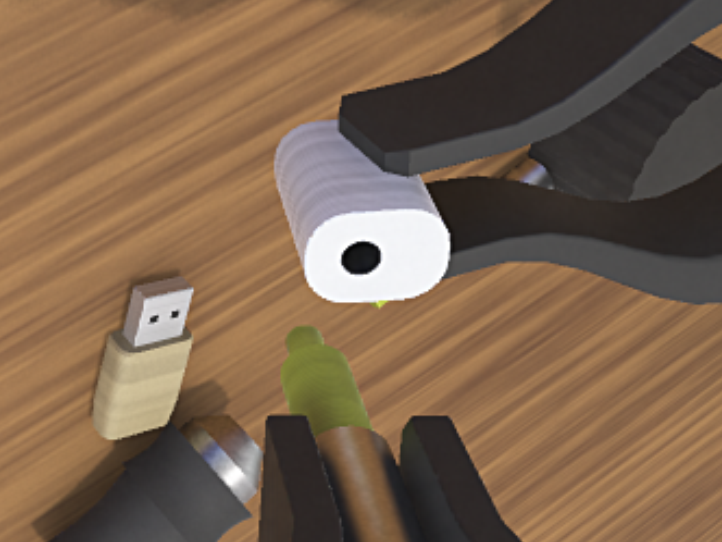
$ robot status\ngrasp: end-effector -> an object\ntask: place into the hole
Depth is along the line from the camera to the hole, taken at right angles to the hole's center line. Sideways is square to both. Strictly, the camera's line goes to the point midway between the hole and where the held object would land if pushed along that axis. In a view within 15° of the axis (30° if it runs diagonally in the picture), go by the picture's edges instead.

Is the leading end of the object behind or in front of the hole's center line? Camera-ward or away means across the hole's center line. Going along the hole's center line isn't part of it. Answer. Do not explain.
in front
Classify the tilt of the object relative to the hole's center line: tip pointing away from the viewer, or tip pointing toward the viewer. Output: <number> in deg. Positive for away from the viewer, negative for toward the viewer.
+2
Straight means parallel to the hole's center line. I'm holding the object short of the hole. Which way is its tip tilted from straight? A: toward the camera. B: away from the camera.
B
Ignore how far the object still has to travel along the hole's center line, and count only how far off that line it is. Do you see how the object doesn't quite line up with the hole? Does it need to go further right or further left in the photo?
It needs to go further right.
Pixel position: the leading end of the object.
[303, 339]
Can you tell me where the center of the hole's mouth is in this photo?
[361, 258]
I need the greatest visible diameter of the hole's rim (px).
38 px
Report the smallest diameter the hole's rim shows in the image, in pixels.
31 px
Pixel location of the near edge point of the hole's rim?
[356, 243]
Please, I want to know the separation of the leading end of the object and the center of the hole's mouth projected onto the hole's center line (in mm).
19 mm
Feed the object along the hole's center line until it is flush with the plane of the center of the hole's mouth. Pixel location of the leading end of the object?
[277, 249]
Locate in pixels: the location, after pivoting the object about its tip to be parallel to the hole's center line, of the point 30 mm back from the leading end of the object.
[360, 534]
